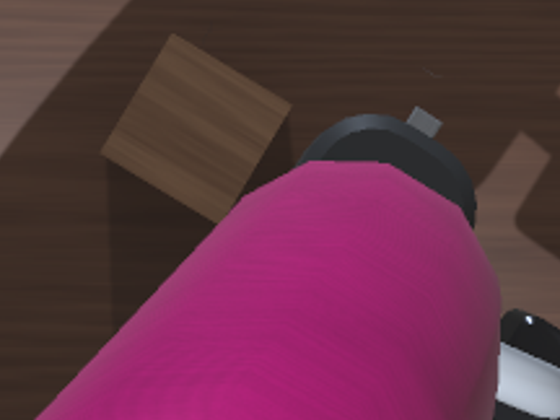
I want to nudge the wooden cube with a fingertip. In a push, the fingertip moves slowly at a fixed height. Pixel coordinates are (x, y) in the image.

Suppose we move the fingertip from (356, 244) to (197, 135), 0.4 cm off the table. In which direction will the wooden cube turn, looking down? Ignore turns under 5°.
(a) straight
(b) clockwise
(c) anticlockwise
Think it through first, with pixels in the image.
In the image, it goes mostly left.
The center of mass is at (196, 131).
The push's line passes through the center of mass.
Pushing left, through the center of mass, slides it with almost no turn.
Answer: a
